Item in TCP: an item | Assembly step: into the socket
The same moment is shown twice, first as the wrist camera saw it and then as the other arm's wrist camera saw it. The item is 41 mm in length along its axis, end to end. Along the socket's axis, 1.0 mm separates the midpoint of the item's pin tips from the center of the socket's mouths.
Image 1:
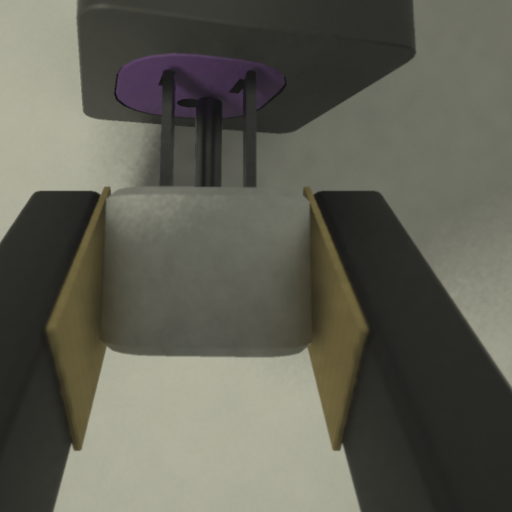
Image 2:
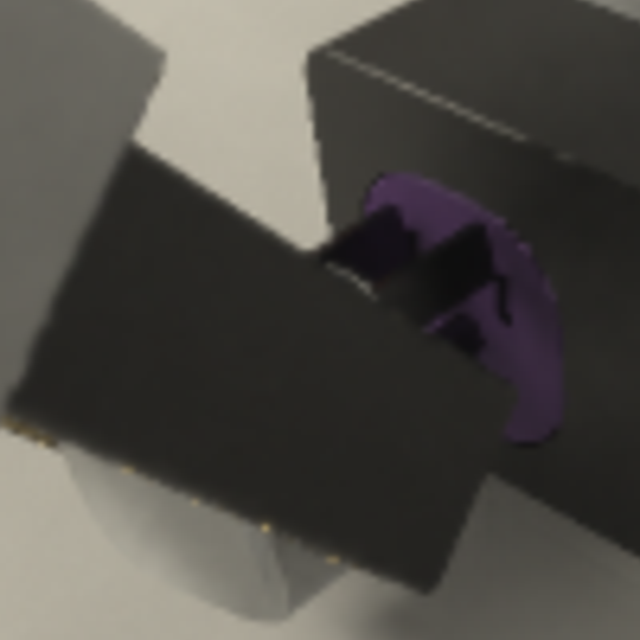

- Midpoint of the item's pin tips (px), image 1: (209, 88)
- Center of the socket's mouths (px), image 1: (196, 92)
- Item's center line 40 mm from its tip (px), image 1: (206, 333)
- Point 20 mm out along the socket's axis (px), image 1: (195, 203)
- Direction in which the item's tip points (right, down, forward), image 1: [0.01, -0.99, 0.15]
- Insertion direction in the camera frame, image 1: [0.01, -0.99, 0.15]
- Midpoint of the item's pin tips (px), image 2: (457, 282)
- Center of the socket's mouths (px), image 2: (461, 314)
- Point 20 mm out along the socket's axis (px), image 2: (325, 407)
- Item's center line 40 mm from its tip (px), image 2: (154, 483)
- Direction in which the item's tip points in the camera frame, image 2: [0.60, -0.54, 0.59]
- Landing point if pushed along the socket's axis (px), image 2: (464, 277)
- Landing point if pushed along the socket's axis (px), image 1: (209, 82)

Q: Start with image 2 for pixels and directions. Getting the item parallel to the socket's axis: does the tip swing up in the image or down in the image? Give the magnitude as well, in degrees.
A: 0.0°

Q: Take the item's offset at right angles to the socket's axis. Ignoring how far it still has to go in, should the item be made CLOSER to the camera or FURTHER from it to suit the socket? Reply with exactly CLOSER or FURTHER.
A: FURTHER

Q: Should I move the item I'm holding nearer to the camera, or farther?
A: I should move it farther.

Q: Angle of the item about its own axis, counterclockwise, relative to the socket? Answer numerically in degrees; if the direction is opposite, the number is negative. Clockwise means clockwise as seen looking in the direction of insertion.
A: 13.8

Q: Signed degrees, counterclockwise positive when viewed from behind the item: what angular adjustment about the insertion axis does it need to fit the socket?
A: -13.8

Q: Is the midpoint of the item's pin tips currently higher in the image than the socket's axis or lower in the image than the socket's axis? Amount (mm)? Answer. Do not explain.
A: Higher, 3 mm
